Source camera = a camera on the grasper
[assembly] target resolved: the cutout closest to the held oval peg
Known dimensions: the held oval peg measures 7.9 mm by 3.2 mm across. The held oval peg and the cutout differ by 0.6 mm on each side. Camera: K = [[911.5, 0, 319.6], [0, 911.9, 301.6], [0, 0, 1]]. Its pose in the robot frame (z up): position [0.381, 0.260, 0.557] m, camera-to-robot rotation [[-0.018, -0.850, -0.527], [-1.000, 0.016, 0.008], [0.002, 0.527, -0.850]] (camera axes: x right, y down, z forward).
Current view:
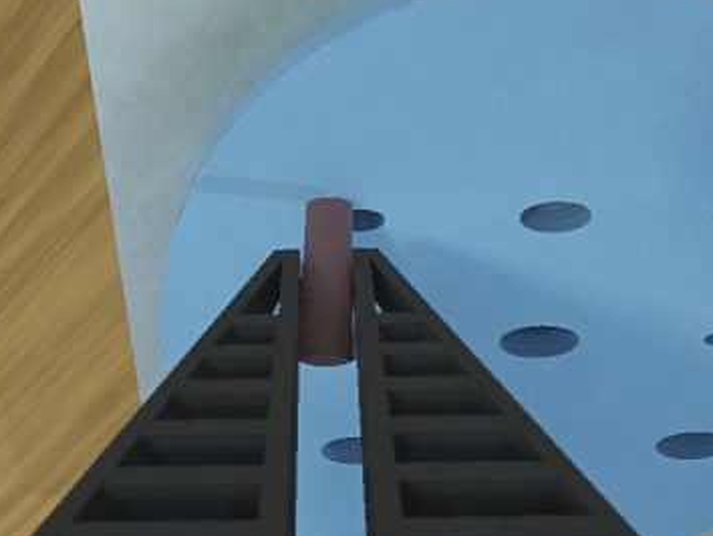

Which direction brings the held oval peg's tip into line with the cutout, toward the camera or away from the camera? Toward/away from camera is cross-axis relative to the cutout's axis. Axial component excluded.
away
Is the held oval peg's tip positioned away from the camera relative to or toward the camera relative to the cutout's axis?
toward
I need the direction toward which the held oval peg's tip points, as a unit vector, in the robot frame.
[0.14, -0.03, -0.99]
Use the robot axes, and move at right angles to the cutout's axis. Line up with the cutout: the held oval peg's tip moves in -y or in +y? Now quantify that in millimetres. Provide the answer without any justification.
5.3 mm -y
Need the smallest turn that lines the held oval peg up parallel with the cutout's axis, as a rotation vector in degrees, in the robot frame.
[1, 8, 0]
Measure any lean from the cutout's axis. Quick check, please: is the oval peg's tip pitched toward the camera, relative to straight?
Yes
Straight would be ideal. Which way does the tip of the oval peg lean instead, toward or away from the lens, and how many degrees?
Toward the lens, 7.9°
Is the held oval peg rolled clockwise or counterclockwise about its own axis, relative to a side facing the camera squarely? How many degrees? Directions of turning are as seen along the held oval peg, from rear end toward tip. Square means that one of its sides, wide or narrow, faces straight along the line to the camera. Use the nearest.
1.9° counterclockwise
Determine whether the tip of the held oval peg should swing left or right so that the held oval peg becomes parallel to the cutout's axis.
left
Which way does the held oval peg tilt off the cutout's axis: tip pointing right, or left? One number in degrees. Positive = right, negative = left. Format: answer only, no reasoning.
1.8
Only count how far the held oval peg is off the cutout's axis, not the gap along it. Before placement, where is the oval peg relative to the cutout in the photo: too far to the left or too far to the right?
It's too far to the left.
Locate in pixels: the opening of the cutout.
(359, 220)
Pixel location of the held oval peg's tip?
(329, 203)
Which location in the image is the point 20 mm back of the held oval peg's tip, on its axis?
(327, 275)
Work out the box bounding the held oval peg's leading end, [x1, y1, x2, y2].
[309, 197, 348, 208]
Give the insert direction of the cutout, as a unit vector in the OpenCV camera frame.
[0.00, -0.53, 0.85]
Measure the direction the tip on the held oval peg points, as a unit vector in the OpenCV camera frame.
[0.02, -0.64, 0.77]
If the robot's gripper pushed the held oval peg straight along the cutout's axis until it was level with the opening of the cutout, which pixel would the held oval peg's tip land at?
(329, 197)
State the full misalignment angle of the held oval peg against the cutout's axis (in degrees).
8.1
